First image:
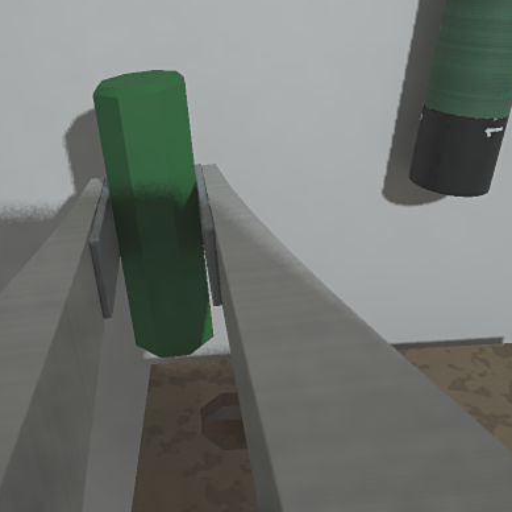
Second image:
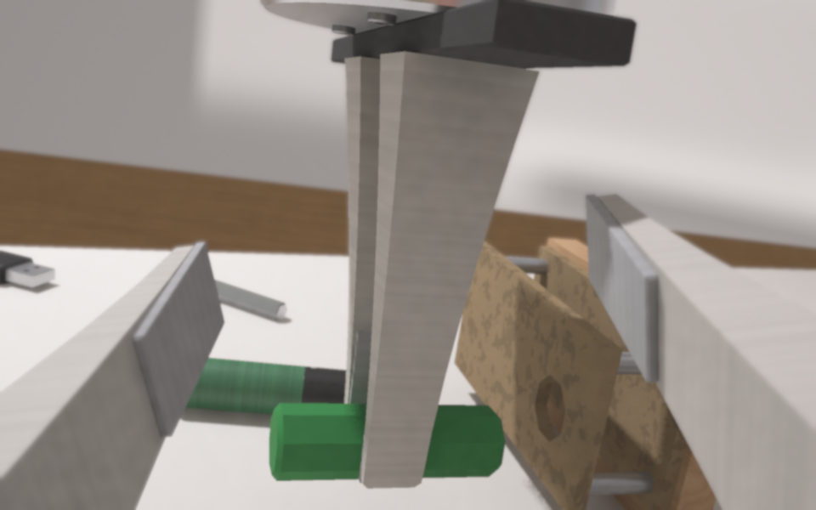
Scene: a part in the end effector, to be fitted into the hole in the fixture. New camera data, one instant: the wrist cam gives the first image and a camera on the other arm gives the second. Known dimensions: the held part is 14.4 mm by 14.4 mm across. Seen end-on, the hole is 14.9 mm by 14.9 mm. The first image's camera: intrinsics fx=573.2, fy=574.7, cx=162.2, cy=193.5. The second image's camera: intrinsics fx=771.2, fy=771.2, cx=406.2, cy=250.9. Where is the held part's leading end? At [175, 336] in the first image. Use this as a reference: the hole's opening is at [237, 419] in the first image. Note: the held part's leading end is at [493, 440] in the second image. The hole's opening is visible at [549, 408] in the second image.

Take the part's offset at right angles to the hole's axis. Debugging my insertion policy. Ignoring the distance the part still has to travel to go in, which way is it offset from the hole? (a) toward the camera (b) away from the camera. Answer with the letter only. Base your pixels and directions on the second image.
a
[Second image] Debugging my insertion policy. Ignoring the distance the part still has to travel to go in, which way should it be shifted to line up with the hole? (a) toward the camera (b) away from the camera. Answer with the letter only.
b
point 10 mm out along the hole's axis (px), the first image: [233, 377]
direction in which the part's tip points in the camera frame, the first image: [0.13, 0.92, 0.37]
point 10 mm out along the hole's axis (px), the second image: [511, 407]
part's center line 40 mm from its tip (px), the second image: [316, 441]
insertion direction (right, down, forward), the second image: [0.96, 0.07, 0.28]
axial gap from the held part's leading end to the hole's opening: 18 mm
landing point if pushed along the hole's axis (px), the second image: [566, 440]
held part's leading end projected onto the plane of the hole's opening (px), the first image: [185, 411]
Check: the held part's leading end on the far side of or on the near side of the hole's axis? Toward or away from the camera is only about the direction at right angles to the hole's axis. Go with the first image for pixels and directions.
far side
